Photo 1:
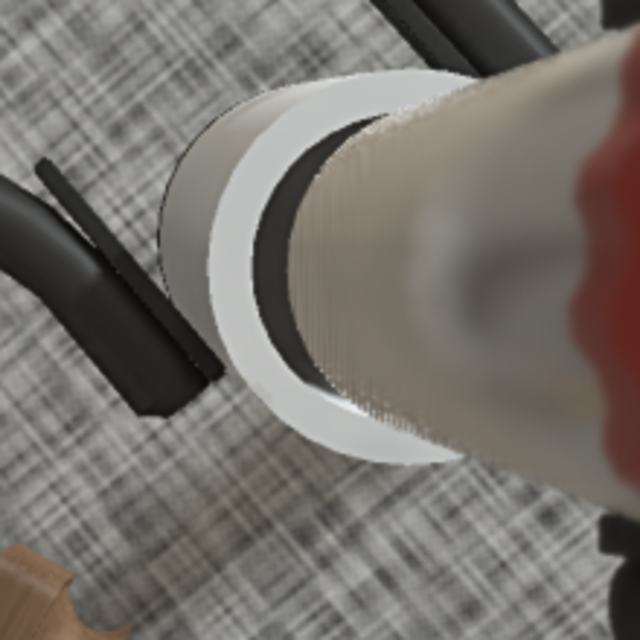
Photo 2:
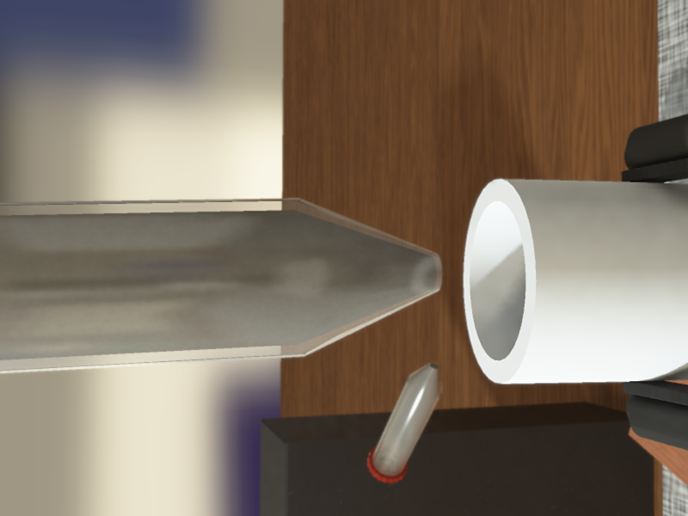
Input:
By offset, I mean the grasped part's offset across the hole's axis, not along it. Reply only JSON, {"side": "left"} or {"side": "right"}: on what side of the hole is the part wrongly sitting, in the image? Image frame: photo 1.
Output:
{"side": "left"}
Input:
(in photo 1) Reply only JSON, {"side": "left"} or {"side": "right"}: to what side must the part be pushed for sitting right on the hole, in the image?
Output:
{"side": "right"}
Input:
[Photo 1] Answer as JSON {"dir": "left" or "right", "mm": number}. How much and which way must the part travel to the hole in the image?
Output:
{"dir": "right", "mm": 2}
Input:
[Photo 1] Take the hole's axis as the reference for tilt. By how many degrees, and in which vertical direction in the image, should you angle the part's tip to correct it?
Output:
3.1° up
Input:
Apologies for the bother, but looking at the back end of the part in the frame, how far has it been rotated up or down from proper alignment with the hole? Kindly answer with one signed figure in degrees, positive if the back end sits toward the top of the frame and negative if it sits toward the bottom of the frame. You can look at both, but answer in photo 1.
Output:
+3.1°
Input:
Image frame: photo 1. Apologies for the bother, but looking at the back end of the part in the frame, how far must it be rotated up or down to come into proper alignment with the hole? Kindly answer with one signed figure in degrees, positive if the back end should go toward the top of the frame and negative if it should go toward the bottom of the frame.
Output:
-3.1°
